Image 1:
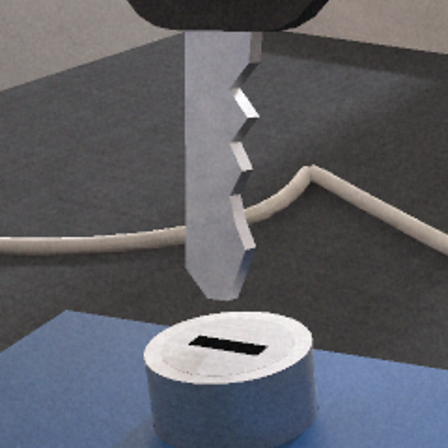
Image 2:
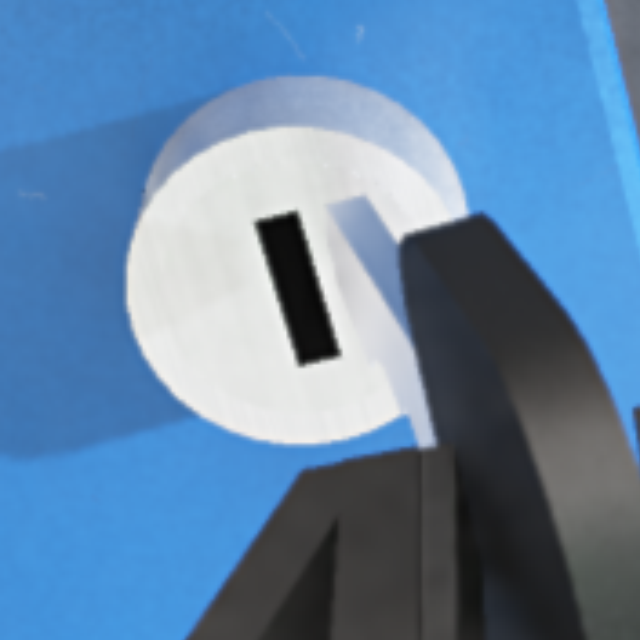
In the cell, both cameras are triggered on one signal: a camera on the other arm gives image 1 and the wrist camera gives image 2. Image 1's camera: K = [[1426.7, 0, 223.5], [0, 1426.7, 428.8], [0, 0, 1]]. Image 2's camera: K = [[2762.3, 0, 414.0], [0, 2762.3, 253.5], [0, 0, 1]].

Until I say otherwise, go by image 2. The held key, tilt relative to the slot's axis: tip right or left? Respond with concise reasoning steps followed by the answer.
Tip at (351, 257)
30 mm back along its center line: (491, 486)
If it were straight, that would be at (335, 540)
The difference has a component of 151.3 px right
At about 24.76 px/mm, that's 151.3 / 24.76 = 6.1 mm
Its tail end leans asin(6.1 / 30) = 12° that way, so its tip points left
=> left
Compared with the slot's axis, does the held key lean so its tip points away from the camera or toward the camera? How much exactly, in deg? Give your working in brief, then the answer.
Tip at (351, 257)
30 mm back along its center line: (491, 486)
If it were straight, that would be at (335, 540)
The difference has a component of 57.6 px toward the camera
At about 22.07 px/mm, that's 57.6 / 22.07 = 2.6 mm
Its tail end leans asin(2.6 / 30) = 5° that way, so its tip points away from the camera
=> 5 deg away
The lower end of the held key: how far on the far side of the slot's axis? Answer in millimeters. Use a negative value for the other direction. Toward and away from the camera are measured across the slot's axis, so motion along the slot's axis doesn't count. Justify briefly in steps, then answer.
Image 2: tip at (351, 257), slot at (298, 289)
Image 1: tip at (222, 298), slot at (227, 345)
Let g be the gap along the axis, d the offset away from image 2's camera, and s the offset to the right in image 2
s ≈ 2.6 mm
In image 2 it looks -1.9 mm out along the axis: 0.39 g + 0.92 d - 0.02 s = -1.9
In image 1 it looks 5.1 mm out along the axis: 0.91 g - 0.33 d + 0.25 s = 5.1
Solving: g = 3.6 mm, d = -3.5 mm
=> -3.5
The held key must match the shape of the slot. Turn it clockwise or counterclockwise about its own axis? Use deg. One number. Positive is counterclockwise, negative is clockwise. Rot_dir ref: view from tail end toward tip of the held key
+3
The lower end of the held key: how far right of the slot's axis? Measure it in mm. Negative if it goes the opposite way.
+2.6
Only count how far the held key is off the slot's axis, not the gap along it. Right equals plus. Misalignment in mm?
2.6 mm
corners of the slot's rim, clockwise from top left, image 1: (187, 345), (199, 335), (269, 346), (257, 356)
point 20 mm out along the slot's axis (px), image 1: (208, 163)
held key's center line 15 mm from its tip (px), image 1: (223, 156)
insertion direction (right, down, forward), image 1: [0.10, 0.88, 0.47]
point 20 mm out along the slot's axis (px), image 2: (280, 461)
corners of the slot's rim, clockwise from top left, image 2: (252, 220), (298, 208), (343, 356), (297, 367)
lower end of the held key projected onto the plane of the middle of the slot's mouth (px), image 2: (353, 230)
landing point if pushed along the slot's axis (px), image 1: (225, 329)
